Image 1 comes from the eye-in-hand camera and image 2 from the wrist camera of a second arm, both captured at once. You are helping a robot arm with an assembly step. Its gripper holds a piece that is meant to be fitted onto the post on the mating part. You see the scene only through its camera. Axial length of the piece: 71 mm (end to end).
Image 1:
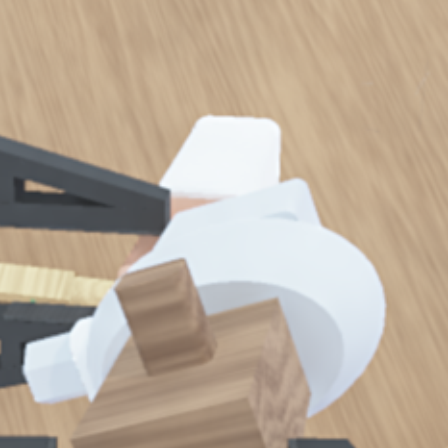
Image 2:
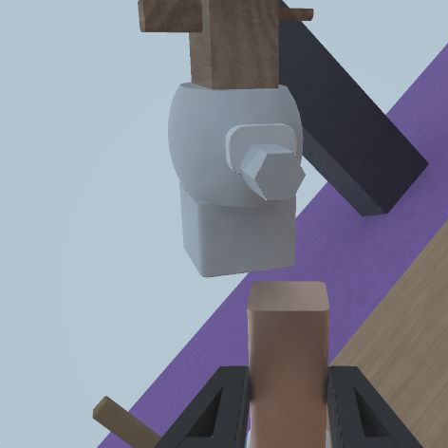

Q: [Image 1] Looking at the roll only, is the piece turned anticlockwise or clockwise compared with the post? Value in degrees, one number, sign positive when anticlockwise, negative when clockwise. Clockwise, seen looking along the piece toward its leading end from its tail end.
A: 20.4
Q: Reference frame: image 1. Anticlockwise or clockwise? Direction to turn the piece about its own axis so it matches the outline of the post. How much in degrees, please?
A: 20.4 degrees clockwise
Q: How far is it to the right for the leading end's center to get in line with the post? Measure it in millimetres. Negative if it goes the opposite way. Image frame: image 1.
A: -8.8
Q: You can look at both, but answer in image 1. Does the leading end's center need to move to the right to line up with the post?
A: No
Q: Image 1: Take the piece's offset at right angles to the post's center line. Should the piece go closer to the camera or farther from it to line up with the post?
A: Farther
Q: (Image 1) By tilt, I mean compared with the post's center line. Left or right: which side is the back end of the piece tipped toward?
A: Left
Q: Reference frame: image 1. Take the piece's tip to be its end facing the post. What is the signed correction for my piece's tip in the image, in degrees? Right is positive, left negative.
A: -1.8°
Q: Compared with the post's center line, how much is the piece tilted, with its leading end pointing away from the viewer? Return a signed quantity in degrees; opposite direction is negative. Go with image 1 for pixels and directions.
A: -1.1
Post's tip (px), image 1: [168, 316]
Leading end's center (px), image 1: [258, 260]
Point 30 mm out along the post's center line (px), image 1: [125, 416]
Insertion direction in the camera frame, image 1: [0.15, -0.35, 0.93]
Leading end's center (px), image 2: [237, 256]
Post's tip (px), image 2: [288, 295]
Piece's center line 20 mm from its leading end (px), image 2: [234, 154]
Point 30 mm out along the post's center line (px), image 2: [288, 123]
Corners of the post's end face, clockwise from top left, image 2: [251, 281], [325, 281], [330, 311], [246, 311]
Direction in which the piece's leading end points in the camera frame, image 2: [-0.01, 0.92, 0.39]
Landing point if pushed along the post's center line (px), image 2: [237, 272]
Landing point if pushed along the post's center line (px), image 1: [260, 252]
